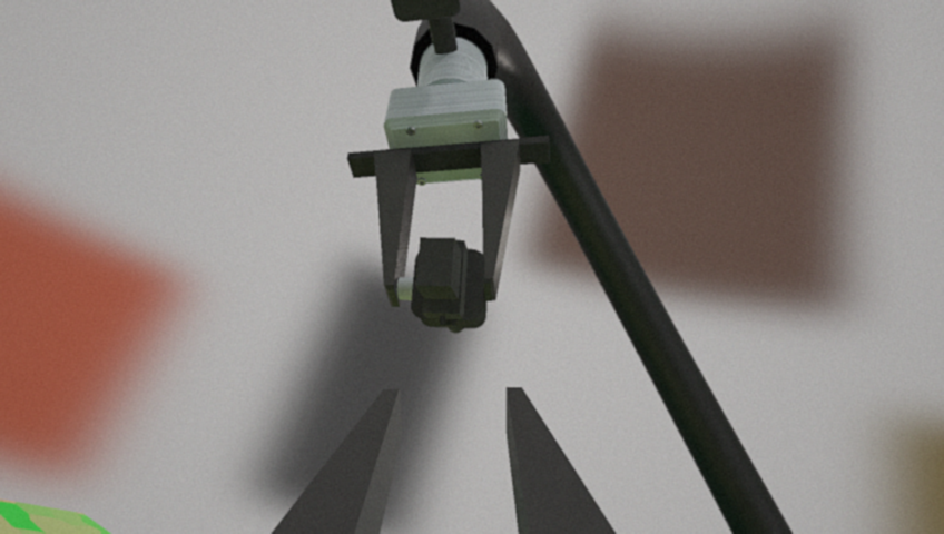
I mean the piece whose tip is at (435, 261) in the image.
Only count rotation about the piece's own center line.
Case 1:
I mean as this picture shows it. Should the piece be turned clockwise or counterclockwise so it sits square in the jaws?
Counterclockwise
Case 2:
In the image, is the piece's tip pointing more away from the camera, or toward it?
Toward
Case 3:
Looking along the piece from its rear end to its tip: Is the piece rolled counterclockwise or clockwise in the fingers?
Counterclockwise
